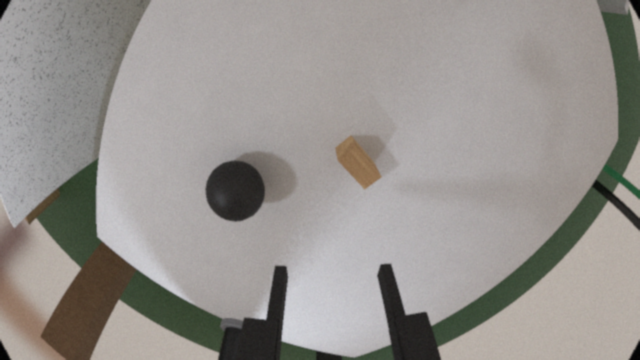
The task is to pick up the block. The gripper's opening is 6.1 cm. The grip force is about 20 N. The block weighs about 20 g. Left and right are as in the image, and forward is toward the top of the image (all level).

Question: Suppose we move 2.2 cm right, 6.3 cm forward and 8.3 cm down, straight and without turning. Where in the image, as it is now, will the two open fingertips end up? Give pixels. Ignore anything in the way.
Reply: (320, 136) and (391, 137)

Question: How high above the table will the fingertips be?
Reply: 4.9 cm

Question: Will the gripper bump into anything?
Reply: No.

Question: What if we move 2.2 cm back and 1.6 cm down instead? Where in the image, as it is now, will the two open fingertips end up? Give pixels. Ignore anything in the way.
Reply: (292, 270) and (369, 269)

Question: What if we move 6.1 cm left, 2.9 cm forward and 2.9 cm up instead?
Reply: (173, 267) and (277, 280)

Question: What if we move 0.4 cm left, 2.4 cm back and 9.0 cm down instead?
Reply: (295, 215) and (353, 215)

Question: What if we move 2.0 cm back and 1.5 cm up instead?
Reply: (288, 303) and (376, 301)

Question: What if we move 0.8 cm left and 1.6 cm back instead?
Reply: (279, 282) and (363, 282)

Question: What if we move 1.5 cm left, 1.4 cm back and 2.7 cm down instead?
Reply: (274, 253) and (350, 253)

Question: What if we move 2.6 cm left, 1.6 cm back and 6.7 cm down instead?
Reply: (270, 223) and (334, 224)

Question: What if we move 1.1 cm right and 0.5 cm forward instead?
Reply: (304, 265) and (394, 262)
